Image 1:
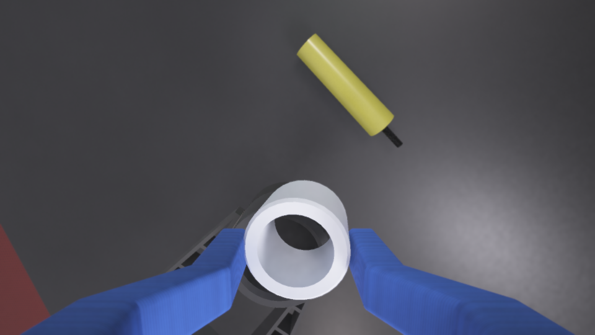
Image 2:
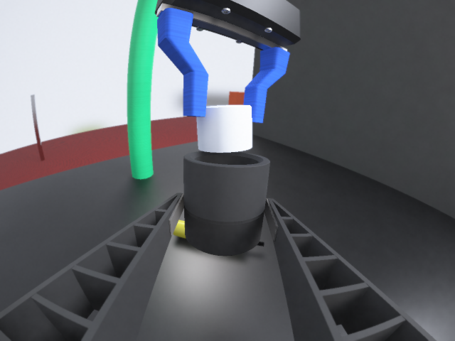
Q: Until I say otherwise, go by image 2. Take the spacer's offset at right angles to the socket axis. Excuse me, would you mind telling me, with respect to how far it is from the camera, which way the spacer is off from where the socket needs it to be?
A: Too far from the camera
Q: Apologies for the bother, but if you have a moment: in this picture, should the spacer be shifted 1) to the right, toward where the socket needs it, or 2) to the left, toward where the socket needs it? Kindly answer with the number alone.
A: 1
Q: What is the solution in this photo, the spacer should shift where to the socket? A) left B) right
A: B
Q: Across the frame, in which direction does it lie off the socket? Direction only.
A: left
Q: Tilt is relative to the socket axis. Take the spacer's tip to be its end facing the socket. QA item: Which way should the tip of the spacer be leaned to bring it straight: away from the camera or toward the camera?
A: The tip should be leaned 4° toward the camera.
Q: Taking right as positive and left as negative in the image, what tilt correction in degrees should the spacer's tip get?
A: -5°
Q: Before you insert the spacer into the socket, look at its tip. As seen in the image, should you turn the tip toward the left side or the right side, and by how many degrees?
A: The left side, 5 degrees
